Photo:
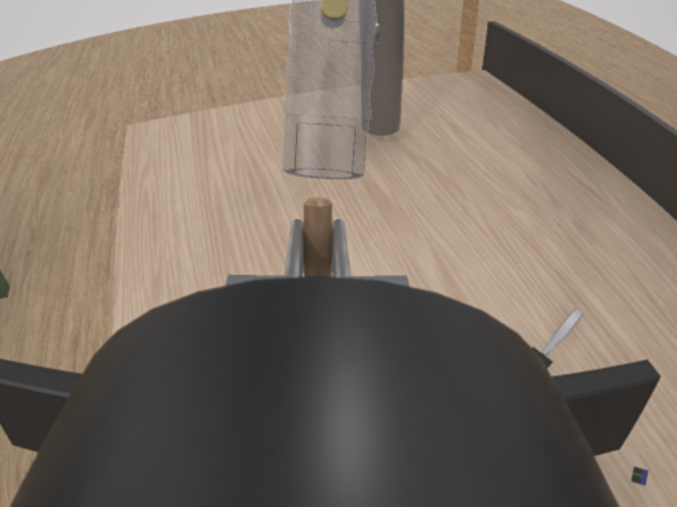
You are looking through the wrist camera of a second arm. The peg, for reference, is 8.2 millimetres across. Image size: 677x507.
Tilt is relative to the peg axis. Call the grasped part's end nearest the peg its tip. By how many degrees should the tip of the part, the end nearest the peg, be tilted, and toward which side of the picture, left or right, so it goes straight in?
3° to the right
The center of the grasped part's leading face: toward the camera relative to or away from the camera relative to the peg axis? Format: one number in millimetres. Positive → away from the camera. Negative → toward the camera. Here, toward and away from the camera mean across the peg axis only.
-60.2
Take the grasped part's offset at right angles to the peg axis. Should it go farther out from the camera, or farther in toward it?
Farther out from the camera, 60.2 mm.
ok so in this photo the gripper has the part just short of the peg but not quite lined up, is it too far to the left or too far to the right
too far to the right
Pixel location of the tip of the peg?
(317, 199)
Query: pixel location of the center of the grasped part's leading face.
(323, 173)
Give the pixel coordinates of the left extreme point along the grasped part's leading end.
(282, 170)
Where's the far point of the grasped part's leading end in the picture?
(323, 168)
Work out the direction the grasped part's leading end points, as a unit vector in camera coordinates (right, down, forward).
[-0.06, 0.99, 0.16]
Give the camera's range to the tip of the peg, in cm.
13.0 cm
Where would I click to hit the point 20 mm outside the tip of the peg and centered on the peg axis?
(318, 127)
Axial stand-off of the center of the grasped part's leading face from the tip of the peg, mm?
14.5 mm
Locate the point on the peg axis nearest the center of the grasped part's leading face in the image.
(318, 147)
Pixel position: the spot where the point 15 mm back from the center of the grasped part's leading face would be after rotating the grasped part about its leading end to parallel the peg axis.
(323, 71)
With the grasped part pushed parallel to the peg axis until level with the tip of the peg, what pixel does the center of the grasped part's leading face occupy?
(322, 266)
